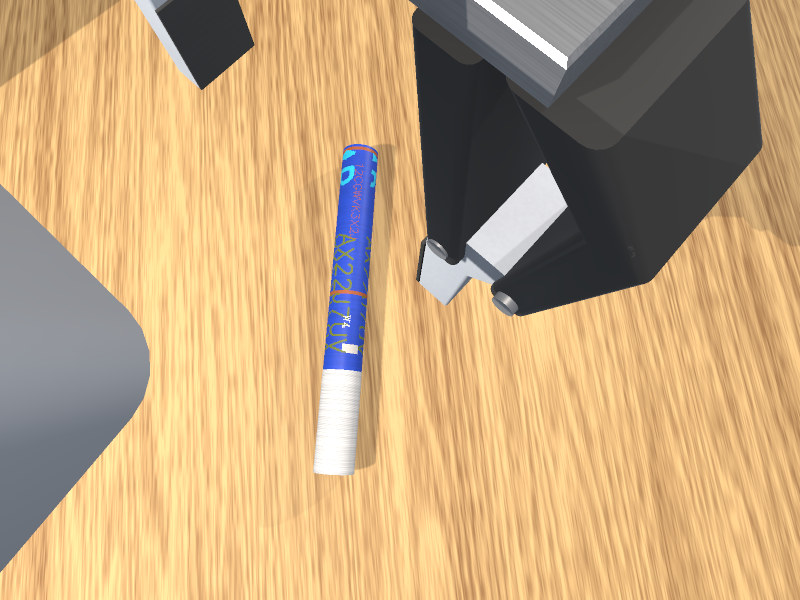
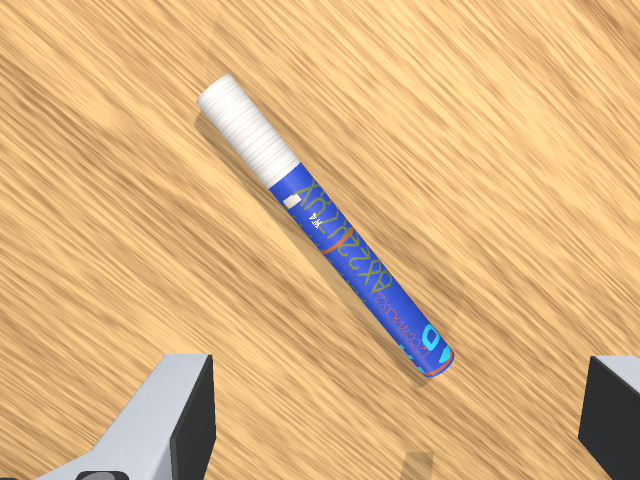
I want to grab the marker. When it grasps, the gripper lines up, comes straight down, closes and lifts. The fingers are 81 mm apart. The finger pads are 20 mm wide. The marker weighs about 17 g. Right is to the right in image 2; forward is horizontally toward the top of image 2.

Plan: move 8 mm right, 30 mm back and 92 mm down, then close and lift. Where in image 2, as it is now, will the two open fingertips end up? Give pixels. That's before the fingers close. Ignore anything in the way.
(280, 340) and (472, 340)

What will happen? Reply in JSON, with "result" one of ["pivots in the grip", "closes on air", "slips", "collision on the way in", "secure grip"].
{"result": "secure grip"}
